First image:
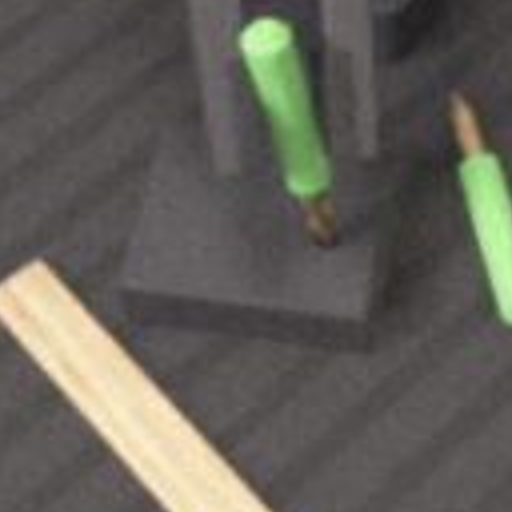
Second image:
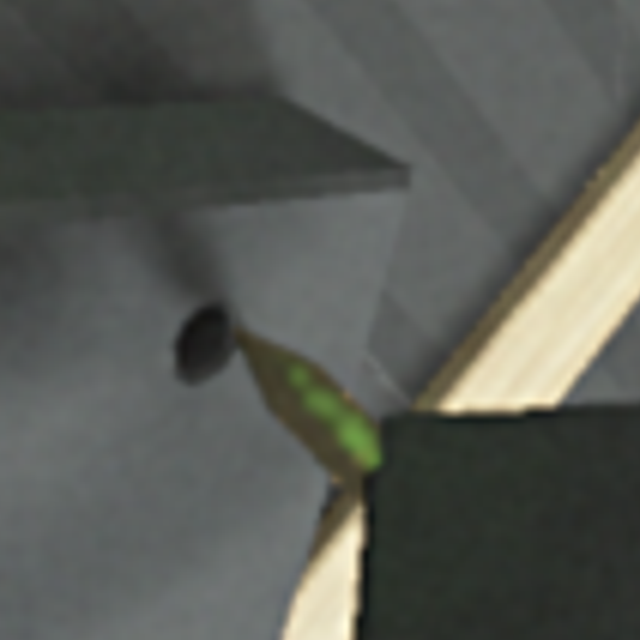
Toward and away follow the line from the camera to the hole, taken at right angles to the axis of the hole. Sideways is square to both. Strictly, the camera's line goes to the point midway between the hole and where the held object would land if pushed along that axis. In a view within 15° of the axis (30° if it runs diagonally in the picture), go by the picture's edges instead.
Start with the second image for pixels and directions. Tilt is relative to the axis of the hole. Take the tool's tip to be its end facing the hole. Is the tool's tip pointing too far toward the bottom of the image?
No
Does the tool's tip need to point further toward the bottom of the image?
Yes
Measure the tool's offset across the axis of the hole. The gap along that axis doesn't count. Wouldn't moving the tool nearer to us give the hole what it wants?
Yes
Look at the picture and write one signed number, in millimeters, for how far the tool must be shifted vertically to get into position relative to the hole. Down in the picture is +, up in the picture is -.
+2.0 mm
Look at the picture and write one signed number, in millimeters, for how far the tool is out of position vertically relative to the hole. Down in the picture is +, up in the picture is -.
-2.0 mm
